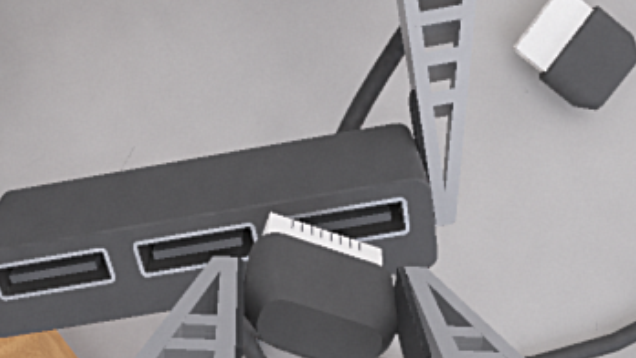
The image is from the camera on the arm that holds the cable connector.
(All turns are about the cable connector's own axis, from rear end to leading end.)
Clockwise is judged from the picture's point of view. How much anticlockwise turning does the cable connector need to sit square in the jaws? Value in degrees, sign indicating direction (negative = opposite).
+14
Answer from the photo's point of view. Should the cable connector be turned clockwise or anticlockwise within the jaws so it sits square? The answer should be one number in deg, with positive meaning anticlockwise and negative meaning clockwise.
+14
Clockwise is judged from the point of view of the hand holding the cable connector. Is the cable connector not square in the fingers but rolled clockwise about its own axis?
yes
